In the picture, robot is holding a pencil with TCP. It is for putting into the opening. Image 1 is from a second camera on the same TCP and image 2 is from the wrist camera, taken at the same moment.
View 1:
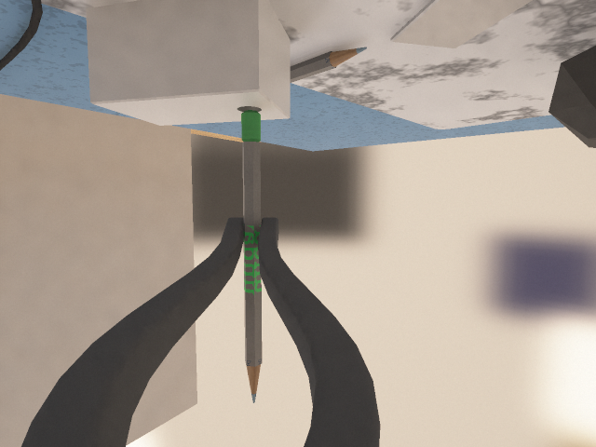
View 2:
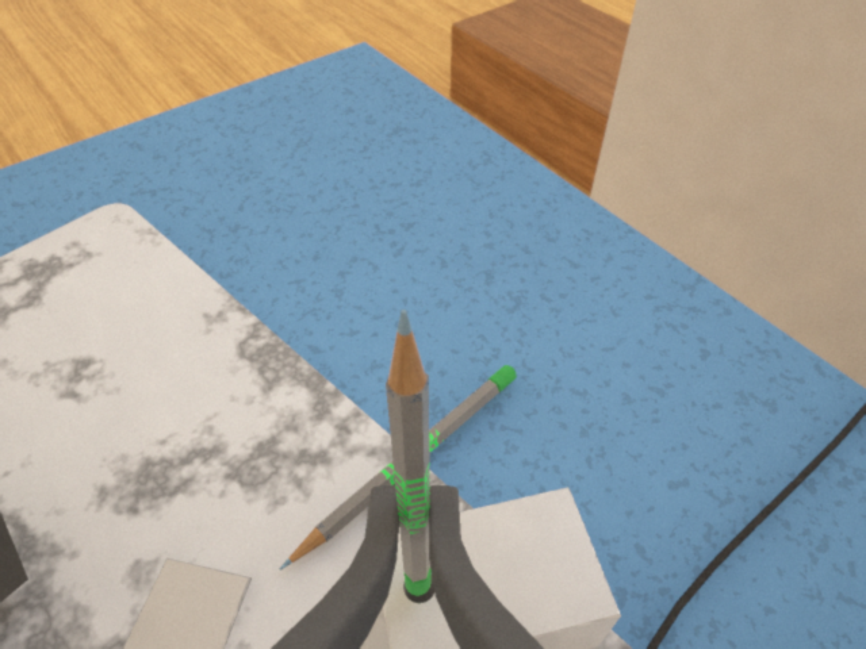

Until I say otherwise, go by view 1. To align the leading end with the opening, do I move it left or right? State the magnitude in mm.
Left, 1 mm
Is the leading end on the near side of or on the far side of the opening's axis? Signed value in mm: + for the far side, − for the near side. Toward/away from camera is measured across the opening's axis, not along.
+1
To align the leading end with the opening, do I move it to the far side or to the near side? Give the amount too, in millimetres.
Near side, 1 mm
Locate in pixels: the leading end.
(250, 111)
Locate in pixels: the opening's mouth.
(249, 109)
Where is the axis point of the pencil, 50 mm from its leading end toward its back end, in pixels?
(252, 245)
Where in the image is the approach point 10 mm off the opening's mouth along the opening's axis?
(249, 137)
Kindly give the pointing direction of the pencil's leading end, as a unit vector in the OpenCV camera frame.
[0.00, -1.00, -0.08]
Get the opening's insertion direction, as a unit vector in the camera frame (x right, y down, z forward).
[0.00, -1.00, -0.08]
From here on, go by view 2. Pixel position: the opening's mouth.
(419, 586)
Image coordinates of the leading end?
(417, 583)
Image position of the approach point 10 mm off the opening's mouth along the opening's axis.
(419, 573)
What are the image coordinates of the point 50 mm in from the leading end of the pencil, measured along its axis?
(413, 504)
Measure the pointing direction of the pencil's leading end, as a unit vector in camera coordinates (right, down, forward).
[0.00, 0.64, 0.76]
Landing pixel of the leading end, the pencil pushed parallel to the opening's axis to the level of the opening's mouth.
(418, 584)
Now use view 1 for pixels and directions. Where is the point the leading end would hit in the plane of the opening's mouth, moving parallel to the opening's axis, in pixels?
(250, 109)
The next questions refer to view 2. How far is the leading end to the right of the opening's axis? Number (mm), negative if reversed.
0
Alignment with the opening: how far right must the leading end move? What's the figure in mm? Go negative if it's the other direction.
0
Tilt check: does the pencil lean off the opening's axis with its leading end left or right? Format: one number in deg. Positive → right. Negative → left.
0
